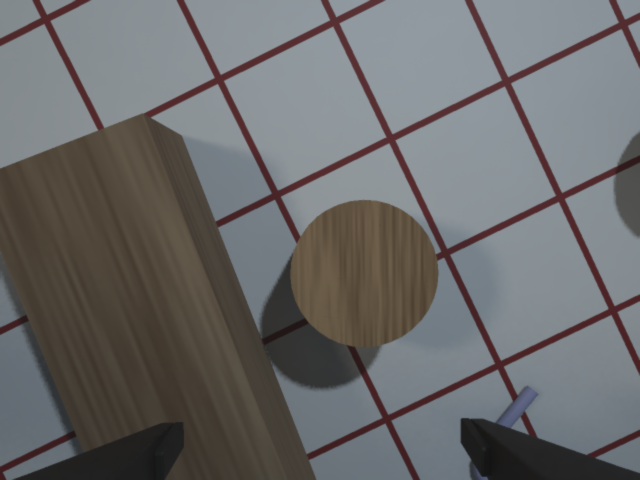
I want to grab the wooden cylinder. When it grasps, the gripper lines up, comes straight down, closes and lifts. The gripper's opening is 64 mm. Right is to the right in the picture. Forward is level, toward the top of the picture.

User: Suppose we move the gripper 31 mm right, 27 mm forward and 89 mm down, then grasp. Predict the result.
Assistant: A finger hits the wooden cylinder on the way in.

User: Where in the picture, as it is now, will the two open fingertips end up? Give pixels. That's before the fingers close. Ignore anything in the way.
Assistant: (317, 275) and (477, 272)

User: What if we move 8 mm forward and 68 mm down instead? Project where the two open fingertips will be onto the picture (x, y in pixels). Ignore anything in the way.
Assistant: (232, 333) and (410, 330)

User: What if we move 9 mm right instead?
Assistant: (222, 433) and (498, 430)

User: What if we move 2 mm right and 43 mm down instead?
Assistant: (226, 376) and (429, 373)

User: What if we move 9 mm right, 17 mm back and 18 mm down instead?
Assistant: (234, 468) and (474, 465)
